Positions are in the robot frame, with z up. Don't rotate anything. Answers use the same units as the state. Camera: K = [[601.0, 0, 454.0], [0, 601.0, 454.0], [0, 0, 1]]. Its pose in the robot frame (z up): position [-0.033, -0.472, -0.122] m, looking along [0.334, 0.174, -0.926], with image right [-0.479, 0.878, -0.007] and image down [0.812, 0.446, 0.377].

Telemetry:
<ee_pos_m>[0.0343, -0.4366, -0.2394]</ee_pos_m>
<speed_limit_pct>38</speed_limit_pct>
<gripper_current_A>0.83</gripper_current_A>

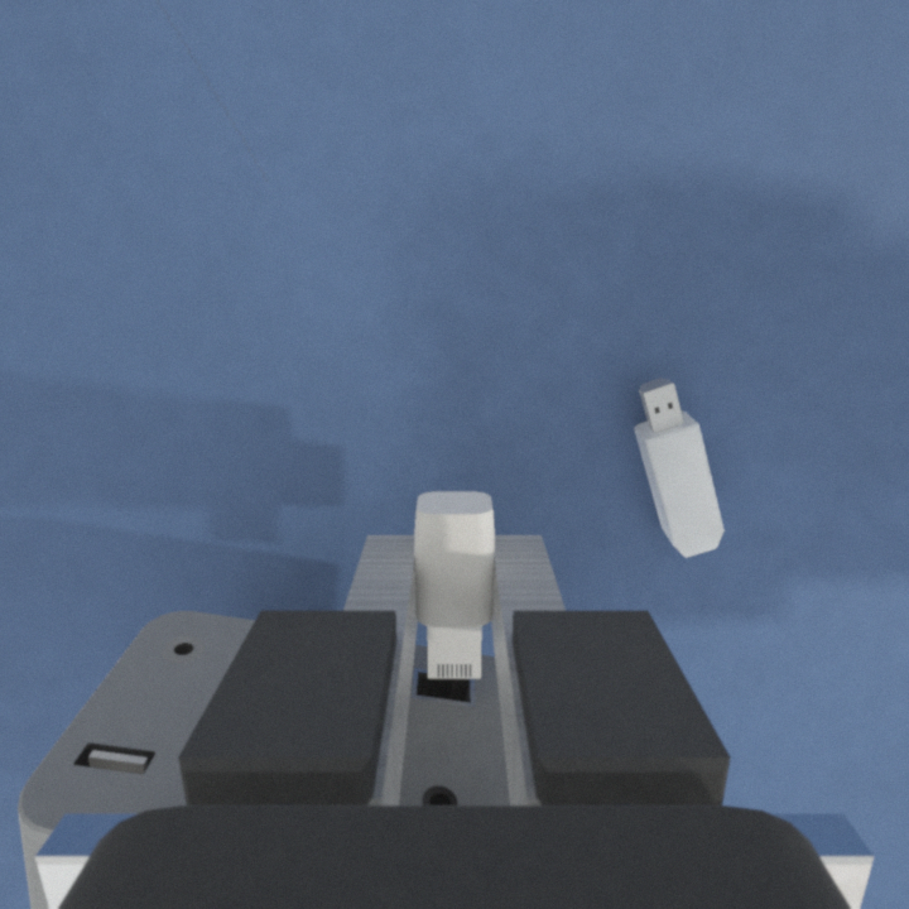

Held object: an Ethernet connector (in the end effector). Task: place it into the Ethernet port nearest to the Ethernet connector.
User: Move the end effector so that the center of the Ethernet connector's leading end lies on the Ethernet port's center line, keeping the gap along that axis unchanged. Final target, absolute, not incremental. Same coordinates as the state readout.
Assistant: [0.0348, -0.4381, -0.2388]
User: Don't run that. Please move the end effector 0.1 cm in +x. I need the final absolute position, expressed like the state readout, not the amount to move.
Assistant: [0.0353, -0.4366, -0.2394]
